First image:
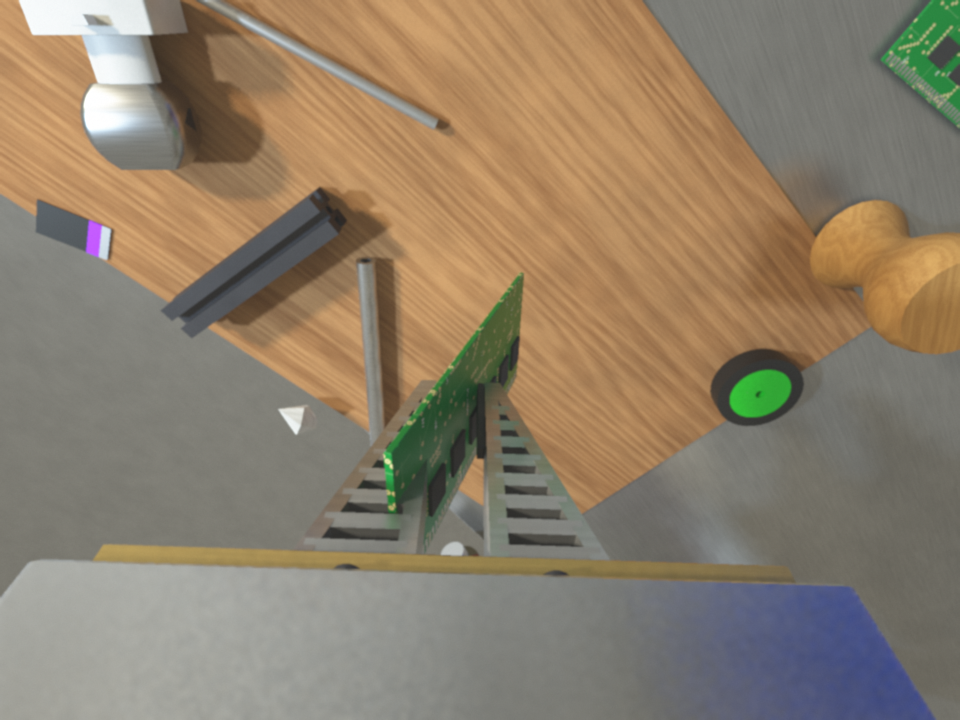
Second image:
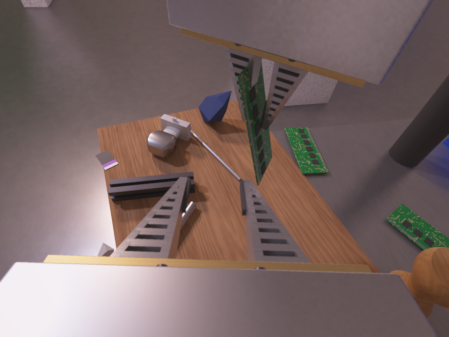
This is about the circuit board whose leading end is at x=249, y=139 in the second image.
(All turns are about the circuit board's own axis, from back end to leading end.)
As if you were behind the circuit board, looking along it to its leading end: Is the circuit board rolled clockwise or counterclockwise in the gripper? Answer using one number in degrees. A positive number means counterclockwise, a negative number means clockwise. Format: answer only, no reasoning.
-19
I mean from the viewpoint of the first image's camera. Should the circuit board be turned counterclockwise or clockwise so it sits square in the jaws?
counterclockwise
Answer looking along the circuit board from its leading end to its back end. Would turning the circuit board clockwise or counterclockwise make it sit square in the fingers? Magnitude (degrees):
clockwise, 19°
